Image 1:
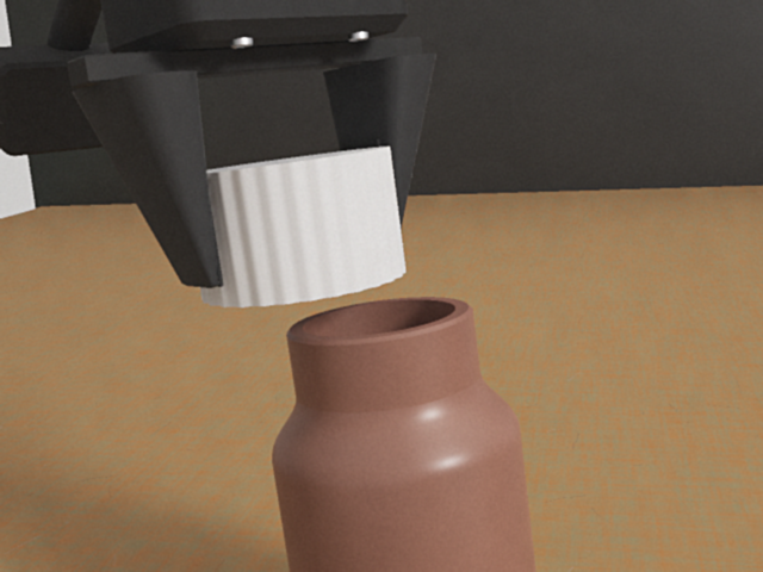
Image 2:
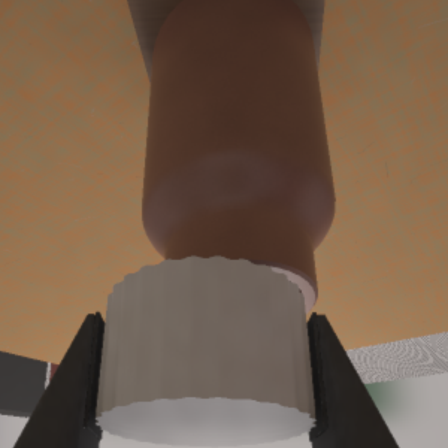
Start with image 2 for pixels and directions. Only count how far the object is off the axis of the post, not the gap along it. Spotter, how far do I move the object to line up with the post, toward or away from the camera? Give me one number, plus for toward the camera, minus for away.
-16.0 mm
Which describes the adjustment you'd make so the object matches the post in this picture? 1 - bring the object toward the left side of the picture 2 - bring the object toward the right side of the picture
2
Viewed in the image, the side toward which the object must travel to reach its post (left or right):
Right
